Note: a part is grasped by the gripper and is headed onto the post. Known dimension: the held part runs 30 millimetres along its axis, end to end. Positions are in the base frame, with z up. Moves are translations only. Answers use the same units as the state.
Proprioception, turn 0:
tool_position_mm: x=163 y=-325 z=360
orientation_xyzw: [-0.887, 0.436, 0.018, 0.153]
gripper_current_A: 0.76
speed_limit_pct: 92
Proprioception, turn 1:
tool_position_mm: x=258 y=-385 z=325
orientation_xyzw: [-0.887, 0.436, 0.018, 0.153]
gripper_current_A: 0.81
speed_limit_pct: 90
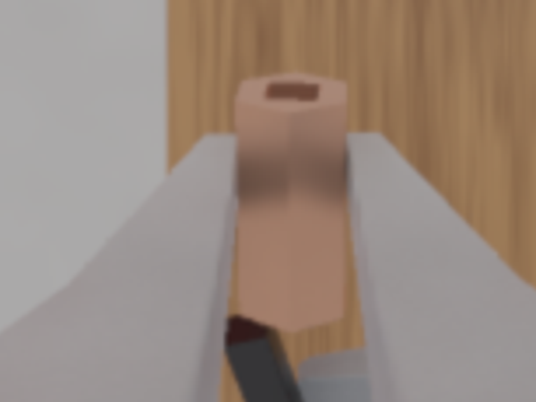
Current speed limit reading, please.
90%
